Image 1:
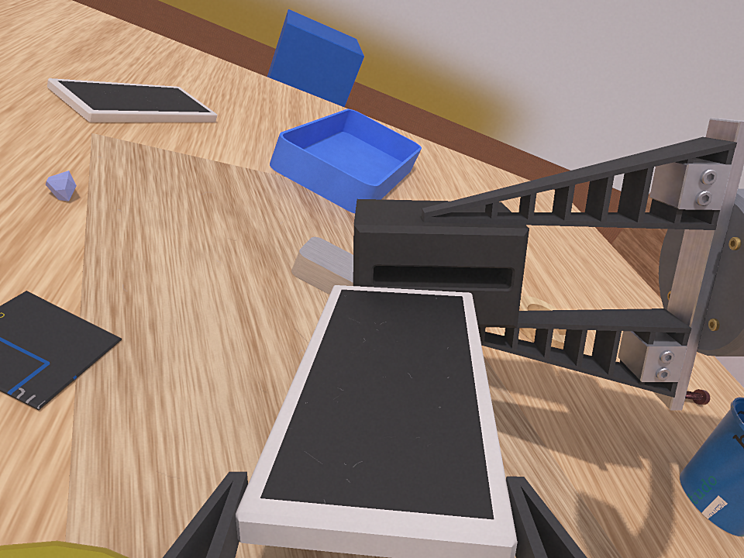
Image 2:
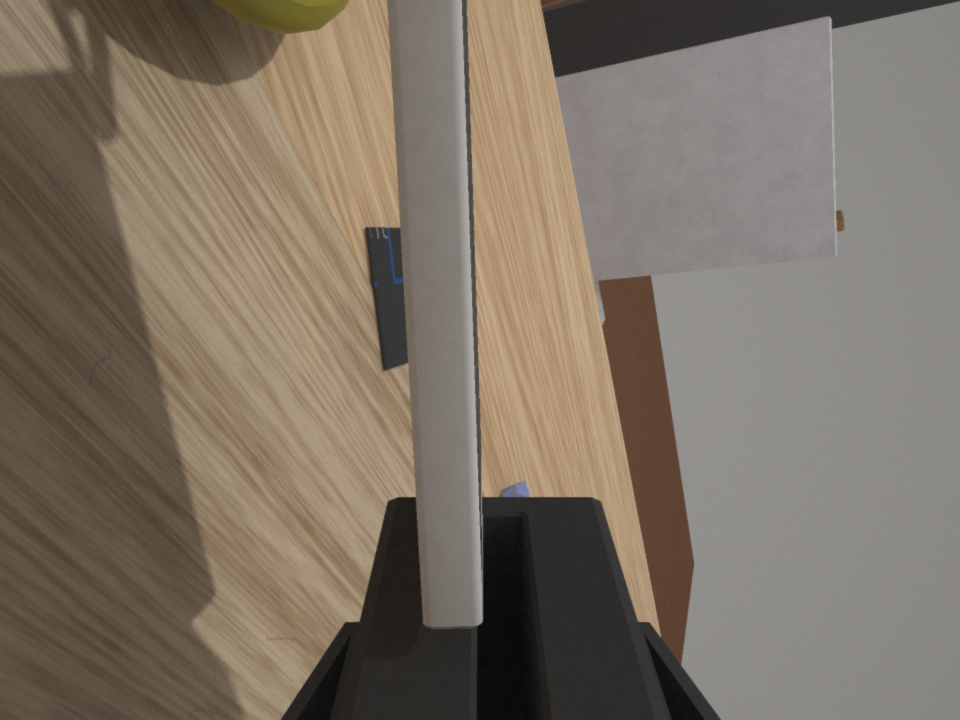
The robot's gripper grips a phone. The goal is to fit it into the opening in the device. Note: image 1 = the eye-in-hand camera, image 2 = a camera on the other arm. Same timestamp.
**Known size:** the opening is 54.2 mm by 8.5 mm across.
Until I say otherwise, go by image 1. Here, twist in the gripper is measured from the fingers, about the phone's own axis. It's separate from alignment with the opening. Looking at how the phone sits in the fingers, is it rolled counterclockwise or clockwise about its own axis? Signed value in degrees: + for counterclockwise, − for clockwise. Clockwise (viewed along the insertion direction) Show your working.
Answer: Across its leading end, its midline runs from (336,293) to (468,300)
Square in the fingers, that would run from (336,293) to (468,301)
So it's rolled about 0°
Answer: 0
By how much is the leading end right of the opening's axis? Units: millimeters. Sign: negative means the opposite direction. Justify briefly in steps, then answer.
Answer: Leading end at (401,297), opening at (442,277)
Gap along the axis ≈ 2.8 mm
Pushed straight in, it lands at (401,294)
Its miss has a component of 44.2 px left
Scale that way ≈ 2.56 px/mm
Offset = 44.2 / 2.56 = 17.3 mm
Answer: -17.3
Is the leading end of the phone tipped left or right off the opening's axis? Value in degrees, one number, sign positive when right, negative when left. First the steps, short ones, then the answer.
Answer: Leading end at (401,297)
50 mm back along its center line: (393,362)
If it were straight, that would be at (410,358)
The difference has a component of 17.0 px left
At about 3.29 px/mm, that's 17.0 / 3.29 = 5.2 mm
Its back end leans asin(5.2 / 50) = 6° that way, so its leading end points right
Answer: 6
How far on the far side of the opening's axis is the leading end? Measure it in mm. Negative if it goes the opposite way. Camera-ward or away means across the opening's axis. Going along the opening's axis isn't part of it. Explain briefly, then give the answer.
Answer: Image 1: leading end at (401,297), opening at (442,277)
Image 2: leading end at (459,534), opening at (505,612)
Let g be the gap along the axis, d the offset away from image 1's camera, and s the offset to the right in image 1
s ≈ -17.3 mm
In image 1 it looks 1.6 mm out along the axis: 0.36 g + 0.93 d + 0.1 s = 1.6
In image 2 it looks 12.0 mm out along the axis: 0.77 g - 0.2 d - 0.6 s = 12.0
Solving: g = 2.8 mm, d = 2.5 mm
Answer: 2.5
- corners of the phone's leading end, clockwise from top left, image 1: (336,286), (468,294), (467,307), (336,299)
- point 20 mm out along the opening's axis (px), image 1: (449,297)
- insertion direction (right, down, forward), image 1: [0.00, -0.34, 0.94]
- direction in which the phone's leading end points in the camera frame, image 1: [0.10, -0.37, 0.93]
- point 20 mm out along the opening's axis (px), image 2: (507,493)
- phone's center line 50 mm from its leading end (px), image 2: (446,232)
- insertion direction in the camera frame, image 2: [0.00, 0.94, 0.34]
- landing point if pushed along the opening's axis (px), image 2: (459,548)
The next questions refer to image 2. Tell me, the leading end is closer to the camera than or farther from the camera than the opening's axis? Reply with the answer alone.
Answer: farther
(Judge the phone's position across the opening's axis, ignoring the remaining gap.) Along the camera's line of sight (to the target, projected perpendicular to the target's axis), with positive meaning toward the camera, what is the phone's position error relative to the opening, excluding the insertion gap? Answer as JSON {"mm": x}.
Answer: {"mm": -15.9}
